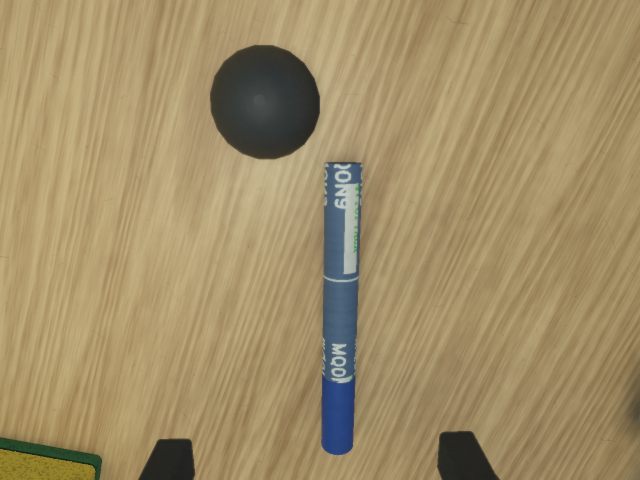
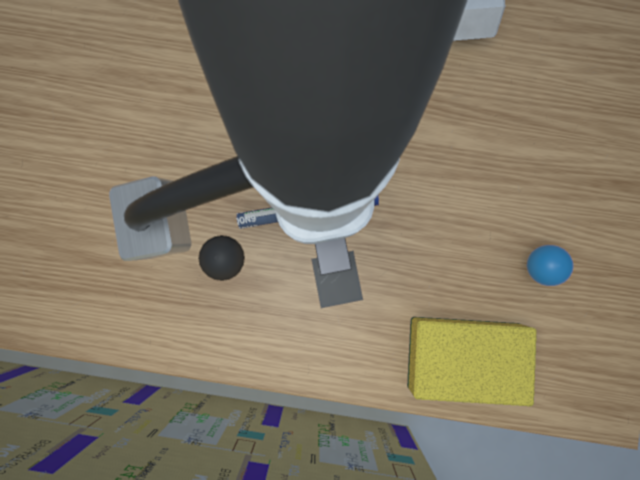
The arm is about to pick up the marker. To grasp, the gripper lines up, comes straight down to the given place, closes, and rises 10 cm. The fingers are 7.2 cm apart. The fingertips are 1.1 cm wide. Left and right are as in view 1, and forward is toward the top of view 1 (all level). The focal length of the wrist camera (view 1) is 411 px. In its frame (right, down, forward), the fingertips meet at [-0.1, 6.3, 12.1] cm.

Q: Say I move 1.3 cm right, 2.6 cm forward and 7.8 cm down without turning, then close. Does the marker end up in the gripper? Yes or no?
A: Yes

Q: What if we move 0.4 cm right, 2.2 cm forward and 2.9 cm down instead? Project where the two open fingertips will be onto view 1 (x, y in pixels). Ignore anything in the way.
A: [223, 340] and [429, 336]

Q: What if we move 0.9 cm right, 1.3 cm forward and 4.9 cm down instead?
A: [247, 335] and [425, 331]

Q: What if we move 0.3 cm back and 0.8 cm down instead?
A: [201, 445] and [429, 439]

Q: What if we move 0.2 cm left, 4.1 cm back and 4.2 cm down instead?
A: [223, 463] and [395, 458]

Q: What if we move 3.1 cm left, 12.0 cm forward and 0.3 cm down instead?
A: [20, 3] and [339, 0]

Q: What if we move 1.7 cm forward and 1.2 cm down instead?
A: [200, 382] and [429, 377]
